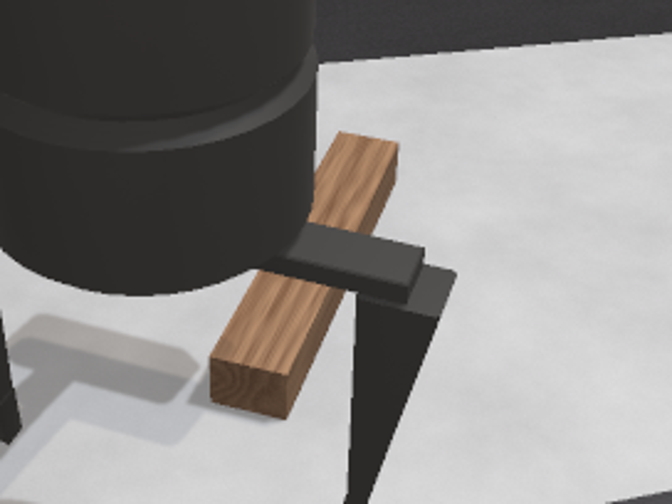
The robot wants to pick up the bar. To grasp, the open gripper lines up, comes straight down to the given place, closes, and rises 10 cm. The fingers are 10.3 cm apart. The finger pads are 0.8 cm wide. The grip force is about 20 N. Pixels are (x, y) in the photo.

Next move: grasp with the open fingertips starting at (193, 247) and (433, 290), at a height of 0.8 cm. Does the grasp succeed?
Yes
